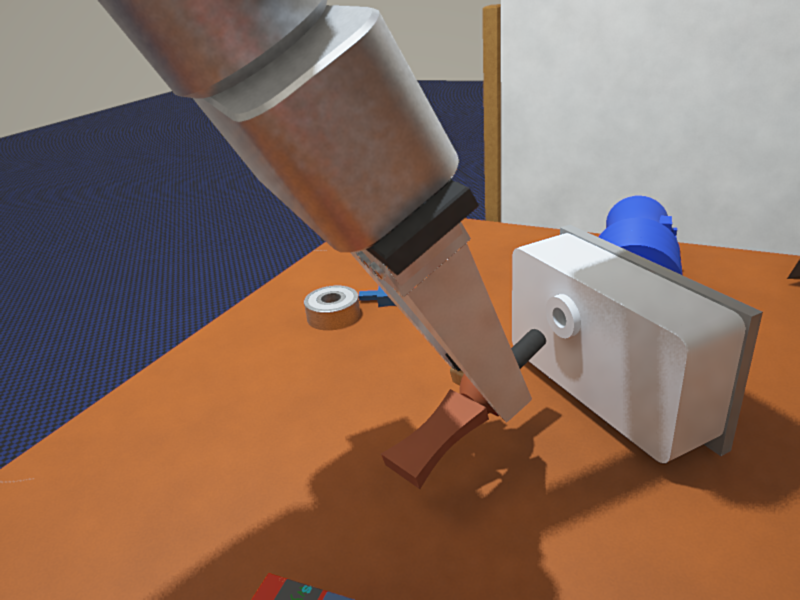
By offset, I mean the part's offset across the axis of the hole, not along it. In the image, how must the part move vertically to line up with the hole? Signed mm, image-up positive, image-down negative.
+4 mm
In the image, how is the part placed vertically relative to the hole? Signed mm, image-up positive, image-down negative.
-4 mm
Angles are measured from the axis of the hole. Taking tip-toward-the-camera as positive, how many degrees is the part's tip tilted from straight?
-5 degrees
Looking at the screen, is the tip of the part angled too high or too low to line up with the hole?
Too high
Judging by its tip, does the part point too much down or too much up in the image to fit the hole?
up
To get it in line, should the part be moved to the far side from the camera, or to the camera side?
To the camera side, 3 mm.
